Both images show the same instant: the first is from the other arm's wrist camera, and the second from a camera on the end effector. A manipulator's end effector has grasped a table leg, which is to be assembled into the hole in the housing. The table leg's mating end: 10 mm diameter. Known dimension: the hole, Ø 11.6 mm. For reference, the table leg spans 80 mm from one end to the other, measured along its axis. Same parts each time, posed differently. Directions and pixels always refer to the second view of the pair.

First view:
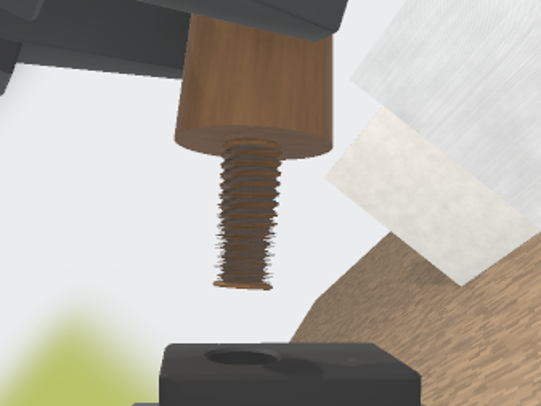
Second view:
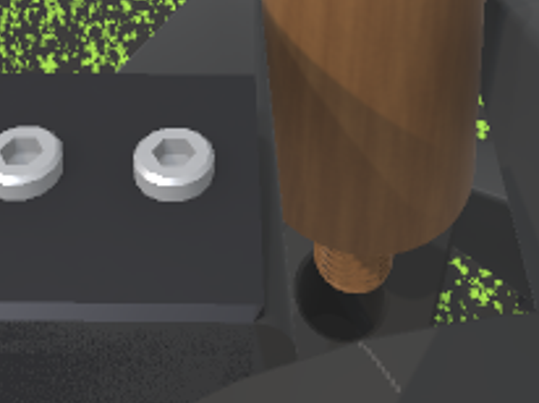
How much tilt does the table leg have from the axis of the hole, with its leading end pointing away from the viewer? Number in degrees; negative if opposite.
-4.4
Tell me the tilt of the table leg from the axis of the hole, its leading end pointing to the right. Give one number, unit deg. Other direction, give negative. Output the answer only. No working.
3.2
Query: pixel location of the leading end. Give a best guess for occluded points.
[352, 256]
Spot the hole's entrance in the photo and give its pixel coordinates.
[341, 290]
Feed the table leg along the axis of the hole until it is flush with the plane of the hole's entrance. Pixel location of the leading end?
[345, 294]

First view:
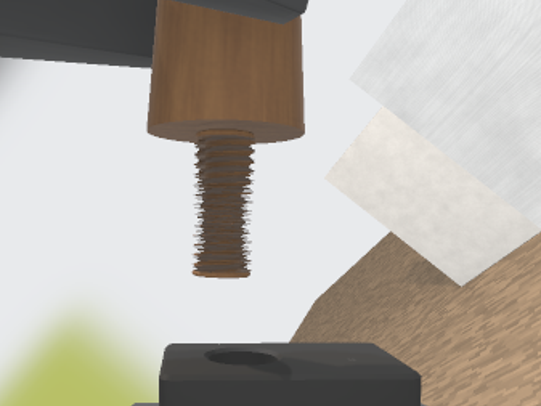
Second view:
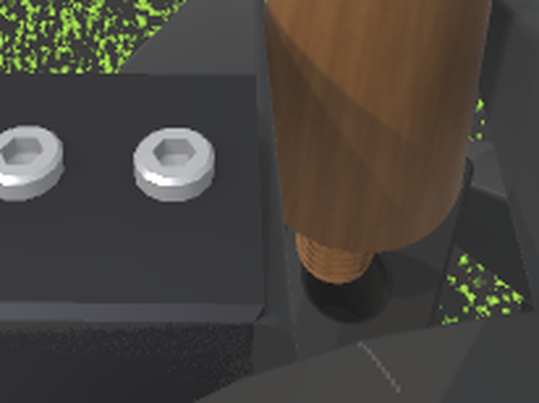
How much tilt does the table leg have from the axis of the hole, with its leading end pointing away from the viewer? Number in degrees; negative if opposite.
-1.3
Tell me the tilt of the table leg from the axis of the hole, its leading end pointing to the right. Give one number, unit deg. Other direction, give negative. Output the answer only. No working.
-0.6
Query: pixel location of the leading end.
[333, 245]
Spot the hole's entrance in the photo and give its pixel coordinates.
[346, 275]
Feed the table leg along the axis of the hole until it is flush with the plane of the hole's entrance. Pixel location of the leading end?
[326, 293]
